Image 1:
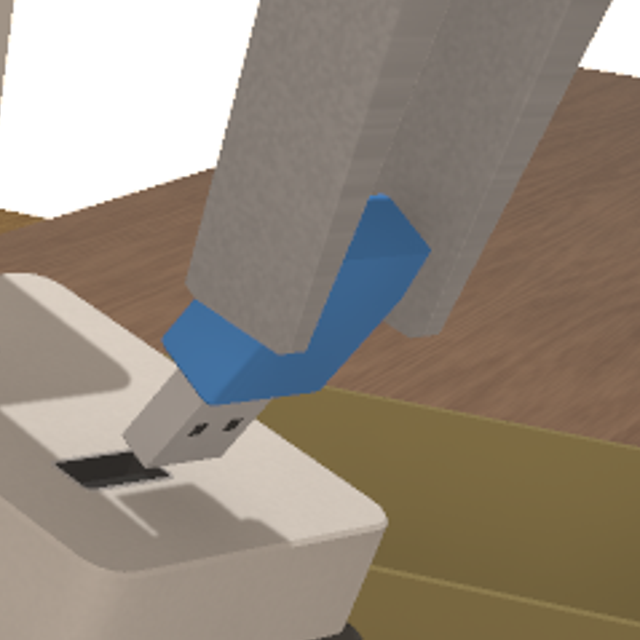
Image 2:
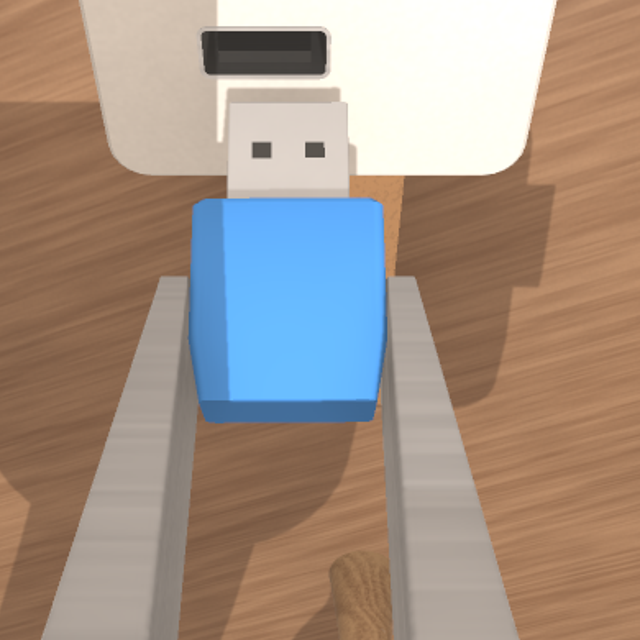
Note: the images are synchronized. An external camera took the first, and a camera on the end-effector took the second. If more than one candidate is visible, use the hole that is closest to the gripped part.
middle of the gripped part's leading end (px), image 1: (170, 446)
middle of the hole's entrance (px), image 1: (112, 470)
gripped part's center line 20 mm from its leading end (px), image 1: (286, 312)
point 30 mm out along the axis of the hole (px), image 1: (212, 202)
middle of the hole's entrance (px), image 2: (264, 53)
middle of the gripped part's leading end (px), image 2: (288, 112)
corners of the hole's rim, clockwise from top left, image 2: (200, 30), (326, 30), (326, 75), (204, 75)
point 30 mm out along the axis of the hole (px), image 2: (253, 262)
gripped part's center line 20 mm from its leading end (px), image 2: (288, 292)
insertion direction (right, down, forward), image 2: [0.00, -0.79, 0.62]
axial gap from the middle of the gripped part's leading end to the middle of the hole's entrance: 5 mm
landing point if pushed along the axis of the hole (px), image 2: (289, 85)
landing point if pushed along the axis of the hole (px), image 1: (155, 487)
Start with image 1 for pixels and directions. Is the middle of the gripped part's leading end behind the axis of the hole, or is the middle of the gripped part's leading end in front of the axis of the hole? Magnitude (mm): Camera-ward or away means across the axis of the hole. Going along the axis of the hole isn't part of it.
0 mm
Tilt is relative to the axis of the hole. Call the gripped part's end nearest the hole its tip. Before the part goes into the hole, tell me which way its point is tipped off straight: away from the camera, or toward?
Away
